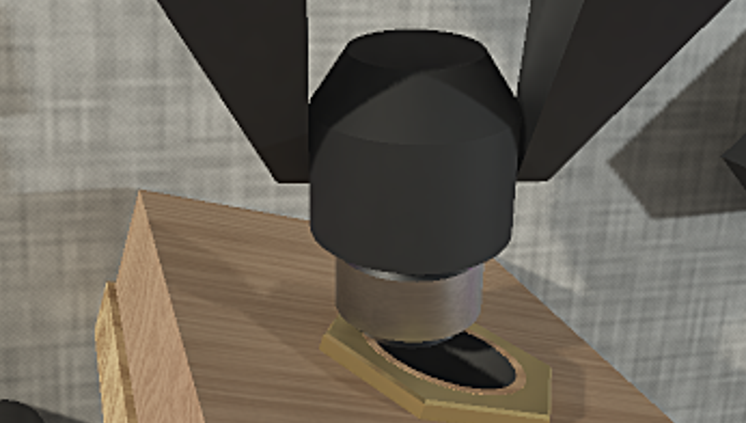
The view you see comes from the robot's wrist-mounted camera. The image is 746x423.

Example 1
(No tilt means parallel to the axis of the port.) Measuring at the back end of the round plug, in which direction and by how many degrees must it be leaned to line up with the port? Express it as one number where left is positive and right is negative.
-13°
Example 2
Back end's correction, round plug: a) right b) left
a
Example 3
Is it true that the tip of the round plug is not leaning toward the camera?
Yes
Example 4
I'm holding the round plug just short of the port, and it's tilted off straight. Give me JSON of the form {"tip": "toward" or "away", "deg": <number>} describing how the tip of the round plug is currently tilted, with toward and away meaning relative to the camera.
{"tip": "away", "deg": 14}
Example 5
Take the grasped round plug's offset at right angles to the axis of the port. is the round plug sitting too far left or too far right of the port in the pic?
too far left
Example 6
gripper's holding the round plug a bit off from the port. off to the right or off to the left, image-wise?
to the left
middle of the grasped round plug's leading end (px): [406, 319]
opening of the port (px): [442, 350]
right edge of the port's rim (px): [516, 376]
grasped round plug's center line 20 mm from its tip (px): [411, 180]
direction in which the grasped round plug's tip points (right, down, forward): [0.01, 0.93, 0.37]
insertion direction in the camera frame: [-0.27, 0.94, 0.20]
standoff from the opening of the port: 2 mm
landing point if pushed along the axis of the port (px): [401, 334]
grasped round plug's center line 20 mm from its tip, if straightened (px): [452, 176]
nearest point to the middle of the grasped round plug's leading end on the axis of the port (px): [448, 334]
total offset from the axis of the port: 6 mm
